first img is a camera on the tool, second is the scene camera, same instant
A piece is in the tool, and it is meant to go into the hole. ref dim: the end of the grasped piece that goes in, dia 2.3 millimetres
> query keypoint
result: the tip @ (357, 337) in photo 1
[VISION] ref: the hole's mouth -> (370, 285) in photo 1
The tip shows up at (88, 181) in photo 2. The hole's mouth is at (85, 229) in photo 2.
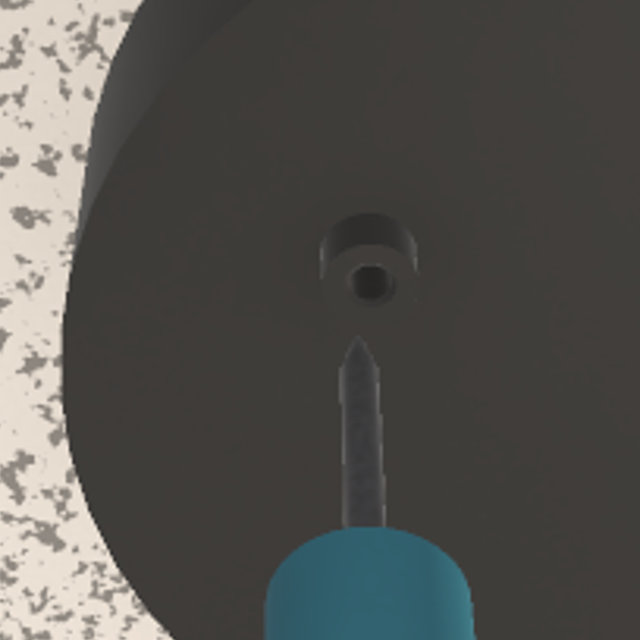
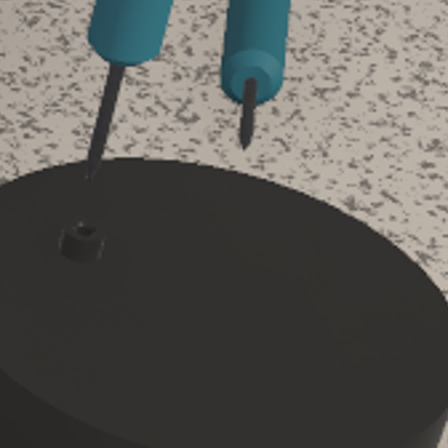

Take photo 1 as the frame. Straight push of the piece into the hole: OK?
No. Shift the piece 1.0 mm to the right and 1.3 mm further from the camera. Then guide it straight in.
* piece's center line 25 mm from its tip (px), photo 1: (368, 622)
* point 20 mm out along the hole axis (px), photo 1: (384, 479)
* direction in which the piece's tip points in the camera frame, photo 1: [0.03, -0.43, 0.90]
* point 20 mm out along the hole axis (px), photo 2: (115, 115)
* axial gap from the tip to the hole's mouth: 7.7 mm
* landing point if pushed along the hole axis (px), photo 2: (77, 224)
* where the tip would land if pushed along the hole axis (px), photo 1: (353, 269)
